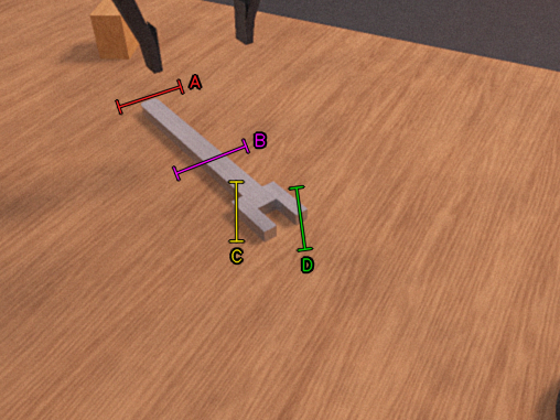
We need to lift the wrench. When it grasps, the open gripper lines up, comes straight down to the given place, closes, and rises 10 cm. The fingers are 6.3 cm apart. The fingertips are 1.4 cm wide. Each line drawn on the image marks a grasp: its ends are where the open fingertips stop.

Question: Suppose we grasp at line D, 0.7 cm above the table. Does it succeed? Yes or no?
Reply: No
